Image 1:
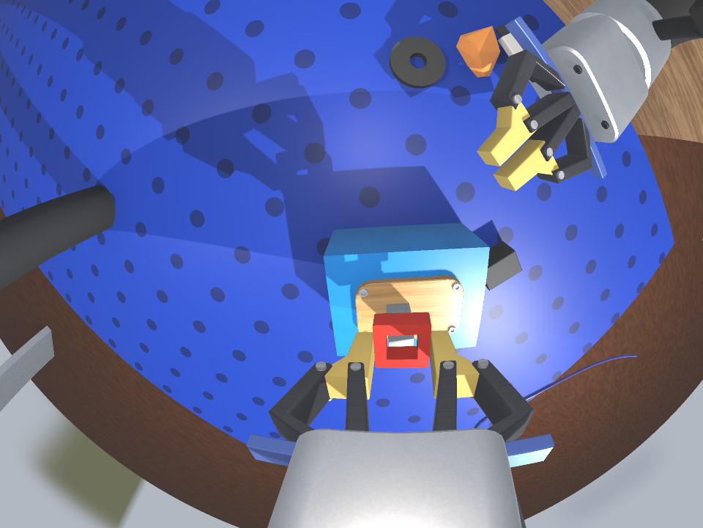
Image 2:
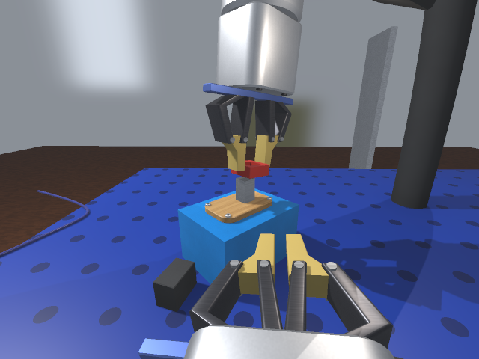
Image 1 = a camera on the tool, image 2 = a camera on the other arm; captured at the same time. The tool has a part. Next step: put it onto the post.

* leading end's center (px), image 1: (402, 334)
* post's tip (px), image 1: (401, 336)
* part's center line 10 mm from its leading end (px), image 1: (402, 346)
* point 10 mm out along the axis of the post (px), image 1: (403, 347)
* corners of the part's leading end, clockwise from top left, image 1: (373, 313), (429, 311), (427, 354), (376, 355)
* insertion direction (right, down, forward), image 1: [0.05, -0.39, 0.92]
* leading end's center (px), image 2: (249, 173)
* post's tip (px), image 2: (245, 178)
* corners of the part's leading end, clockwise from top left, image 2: (229, 172), (249, 169), (269, 175), (249, 178)
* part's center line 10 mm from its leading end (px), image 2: (250, 164)
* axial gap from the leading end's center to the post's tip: 6.1 mm
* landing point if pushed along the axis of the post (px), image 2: (249, 179)
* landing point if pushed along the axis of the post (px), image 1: (400, 328)
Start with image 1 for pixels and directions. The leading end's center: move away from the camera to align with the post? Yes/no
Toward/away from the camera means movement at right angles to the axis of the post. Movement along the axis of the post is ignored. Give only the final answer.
yes
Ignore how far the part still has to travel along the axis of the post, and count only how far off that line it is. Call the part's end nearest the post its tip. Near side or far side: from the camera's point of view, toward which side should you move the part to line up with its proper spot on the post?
Far side
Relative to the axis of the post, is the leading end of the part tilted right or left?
right
